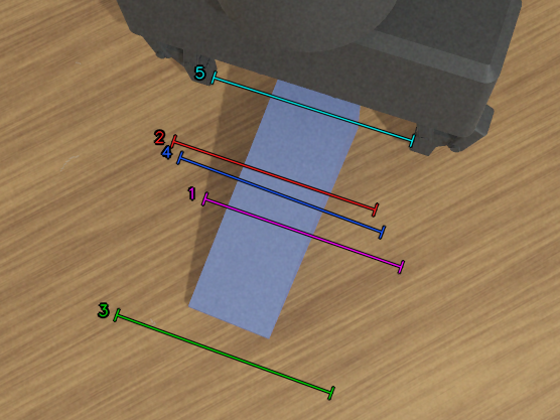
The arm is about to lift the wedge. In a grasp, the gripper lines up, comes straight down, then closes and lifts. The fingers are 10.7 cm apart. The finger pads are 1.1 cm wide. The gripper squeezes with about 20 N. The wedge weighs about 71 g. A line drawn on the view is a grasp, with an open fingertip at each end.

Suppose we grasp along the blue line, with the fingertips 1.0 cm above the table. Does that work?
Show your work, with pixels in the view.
Open fingertips: (179, 157) and (382, 232)
Way in: clear.
The fingers overlap it by 0.9 cm from their tips.
Width at the pads: 4.1 cm
Once gripped, the pads press on it head-on.
Weight: about 71 g
Center of mass: (287, 180), 0.8 cm horizontally from the middle of where it's gripped
The pads can hold that.
Answer: Yes.
